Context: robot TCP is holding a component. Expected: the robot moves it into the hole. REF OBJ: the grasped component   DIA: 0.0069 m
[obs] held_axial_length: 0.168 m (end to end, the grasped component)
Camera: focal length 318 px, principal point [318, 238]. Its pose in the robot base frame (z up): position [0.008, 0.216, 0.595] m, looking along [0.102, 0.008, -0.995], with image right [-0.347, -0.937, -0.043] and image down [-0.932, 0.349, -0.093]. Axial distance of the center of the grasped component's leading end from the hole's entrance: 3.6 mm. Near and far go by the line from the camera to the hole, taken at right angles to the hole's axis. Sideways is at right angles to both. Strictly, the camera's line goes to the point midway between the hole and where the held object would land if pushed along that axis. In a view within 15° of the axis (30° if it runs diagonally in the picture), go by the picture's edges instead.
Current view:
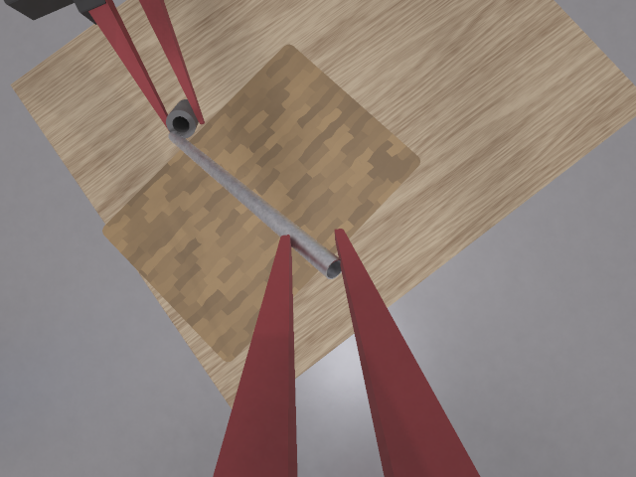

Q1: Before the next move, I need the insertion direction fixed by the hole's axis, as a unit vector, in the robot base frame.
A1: [0.66, 0.00, -0.75]
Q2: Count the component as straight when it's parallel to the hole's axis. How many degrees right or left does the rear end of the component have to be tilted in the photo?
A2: 19° left.
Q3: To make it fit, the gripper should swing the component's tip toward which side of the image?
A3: Right
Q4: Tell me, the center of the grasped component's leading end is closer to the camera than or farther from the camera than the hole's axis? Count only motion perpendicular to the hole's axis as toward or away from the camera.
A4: farther
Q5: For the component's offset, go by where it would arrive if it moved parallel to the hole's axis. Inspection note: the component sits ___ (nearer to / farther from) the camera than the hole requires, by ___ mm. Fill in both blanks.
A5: Farther from, 8.3 mm
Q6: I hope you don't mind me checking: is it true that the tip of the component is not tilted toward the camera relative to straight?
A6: Yes
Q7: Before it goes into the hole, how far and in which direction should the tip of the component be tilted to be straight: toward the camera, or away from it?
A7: 17° toward the camera
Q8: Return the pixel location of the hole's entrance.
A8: [181, 124]
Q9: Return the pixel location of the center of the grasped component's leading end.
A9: [174, 136]
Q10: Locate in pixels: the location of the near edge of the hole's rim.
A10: [184, 118]
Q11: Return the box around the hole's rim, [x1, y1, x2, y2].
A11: [172, 116, 189, 132]
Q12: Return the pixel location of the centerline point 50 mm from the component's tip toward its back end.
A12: [200, 158]
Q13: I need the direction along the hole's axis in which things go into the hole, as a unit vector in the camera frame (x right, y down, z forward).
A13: [-0.20, -0.55, 0.81]
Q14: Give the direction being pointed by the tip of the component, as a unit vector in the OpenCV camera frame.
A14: [-0.59, -0.45, 0.67]
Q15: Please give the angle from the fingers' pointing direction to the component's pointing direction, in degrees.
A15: 32°
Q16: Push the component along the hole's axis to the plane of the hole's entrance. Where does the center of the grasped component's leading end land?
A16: [174, 135]
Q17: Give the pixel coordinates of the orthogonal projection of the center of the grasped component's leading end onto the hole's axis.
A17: [180, 126]
